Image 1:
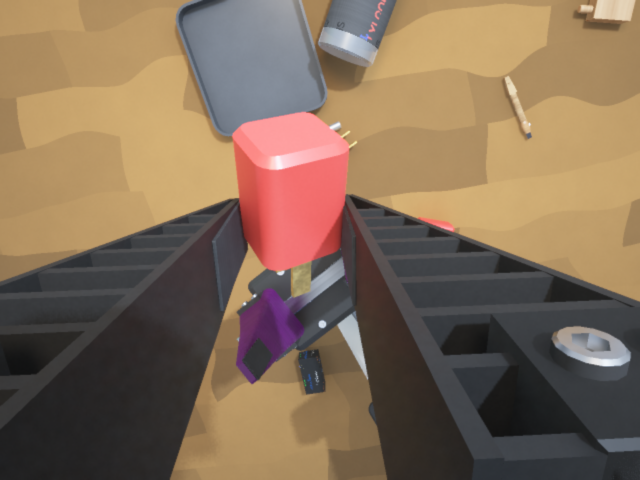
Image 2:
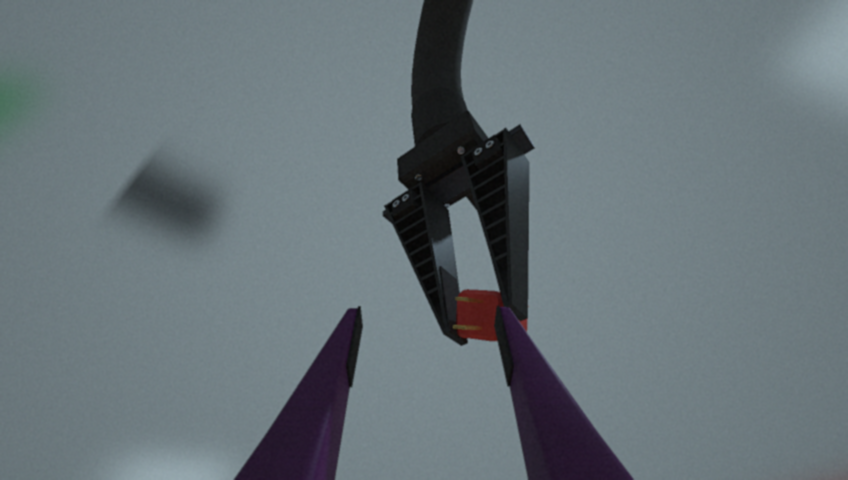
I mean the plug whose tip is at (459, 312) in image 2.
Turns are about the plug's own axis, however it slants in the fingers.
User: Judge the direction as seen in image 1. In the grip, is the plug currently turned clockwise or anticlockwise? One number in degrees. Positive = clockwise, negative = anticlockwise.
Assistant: -27.0

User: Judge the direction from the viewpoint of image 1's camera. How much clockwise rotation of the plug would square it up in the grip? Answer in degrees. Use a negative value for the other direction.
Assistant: 27.0

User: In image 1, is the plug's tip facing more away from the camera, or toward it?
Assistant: away
